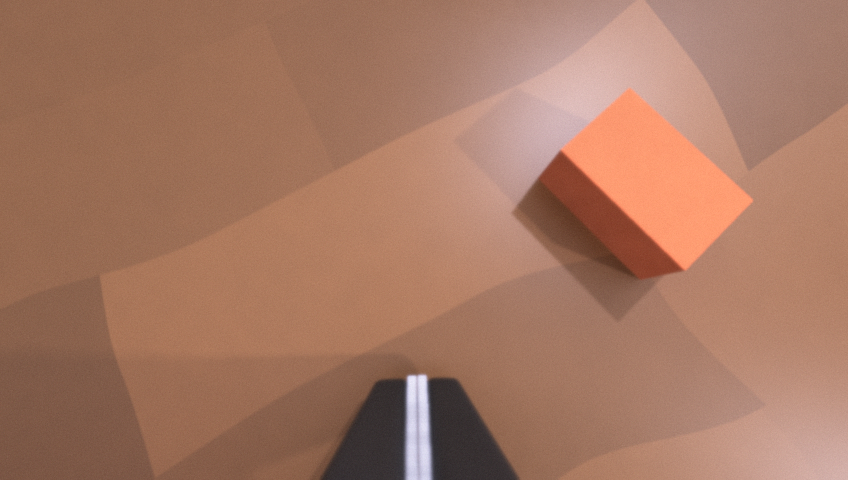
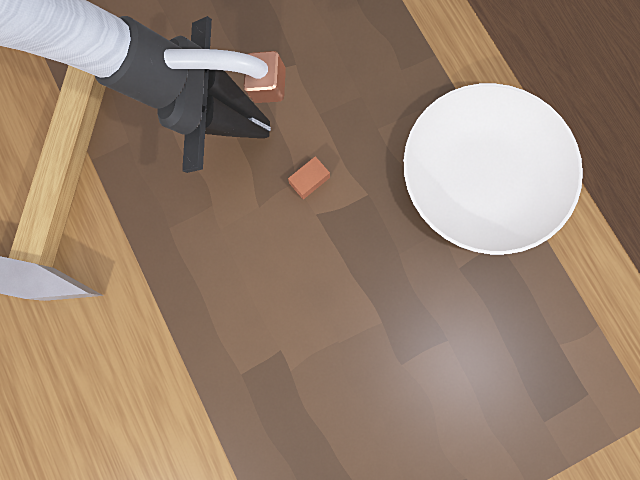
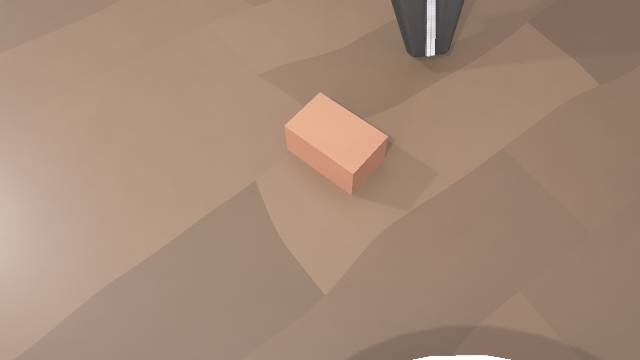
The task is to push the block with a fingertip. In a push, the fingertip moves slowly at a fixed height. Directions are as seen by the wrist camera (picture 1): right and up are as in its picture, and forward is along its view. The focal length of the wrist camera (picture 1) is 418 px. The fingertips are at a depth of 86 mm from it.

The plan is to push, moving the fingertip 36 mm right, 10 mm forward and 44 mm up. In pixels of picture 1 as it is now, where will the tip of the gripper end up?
(577, 184)

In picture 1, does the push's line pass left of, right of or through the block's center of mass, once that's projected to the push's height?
Left of it

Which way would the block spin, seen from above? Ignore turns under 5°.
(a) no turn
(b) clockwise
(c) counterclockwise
b
